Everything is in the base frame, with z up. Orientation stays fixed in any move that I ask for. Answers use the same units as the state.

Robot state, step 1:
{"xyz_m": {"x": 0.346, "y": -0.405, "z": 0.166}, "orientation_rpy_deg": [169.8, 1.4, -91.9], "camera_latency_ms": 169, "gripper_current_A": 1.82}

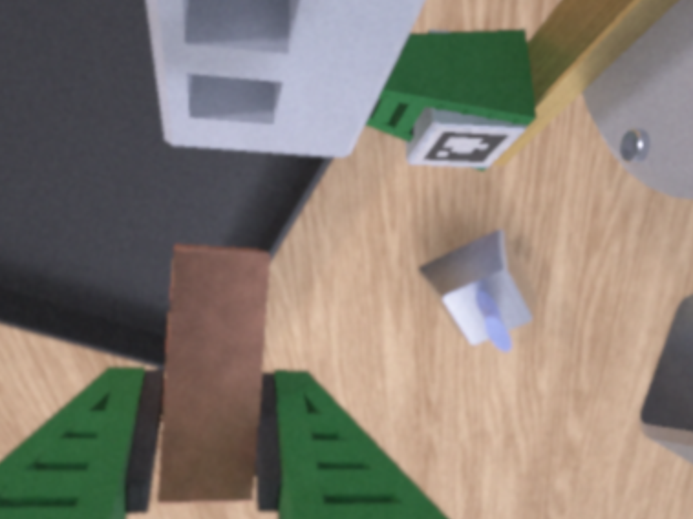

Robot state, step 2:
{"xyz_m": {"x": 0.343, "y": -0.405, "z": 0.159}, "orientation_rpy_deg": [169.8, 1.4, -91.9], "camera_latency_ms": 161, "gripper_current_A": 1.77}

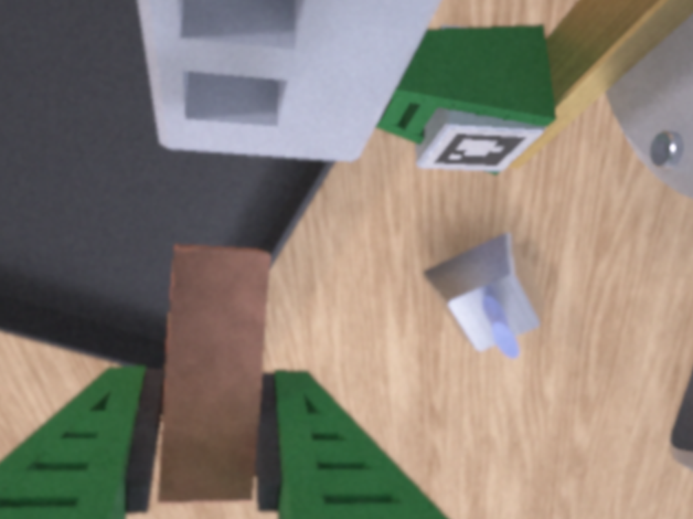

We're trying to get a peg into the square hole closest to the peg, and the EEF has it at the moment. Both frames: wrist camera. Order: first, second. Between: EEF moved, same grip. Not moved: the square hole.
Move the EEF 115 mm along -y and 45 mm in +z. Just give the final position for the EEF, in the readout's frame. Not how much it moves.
{"x": 0.343, "y": -0.520, "z": 0.204}
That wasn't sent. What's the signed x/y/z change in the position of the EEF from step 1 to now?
{"x": -0.003, "y": 0.000, "z": -0.007}
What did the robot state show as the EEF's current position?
{"x": 0.343, "y": -0.405, "z": 0.159}
